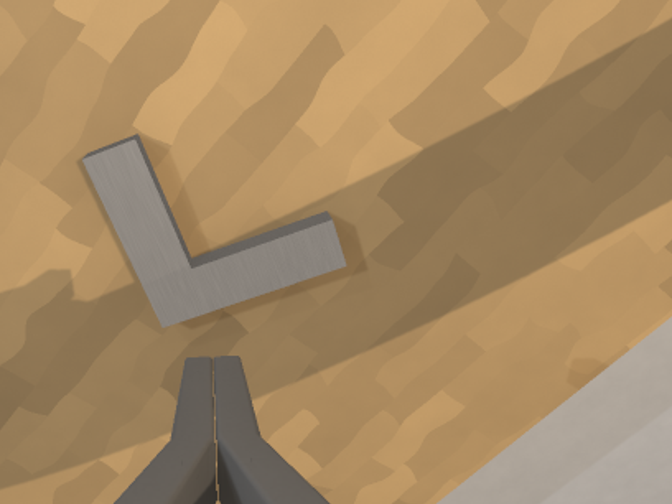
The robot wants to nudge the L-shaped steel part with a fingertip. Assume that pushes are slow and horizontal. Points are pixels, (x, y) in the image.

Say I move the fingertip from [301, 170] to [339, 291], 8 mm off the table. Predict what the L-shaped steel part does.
It slides, and turns clockwise by about 35° (seen from above).
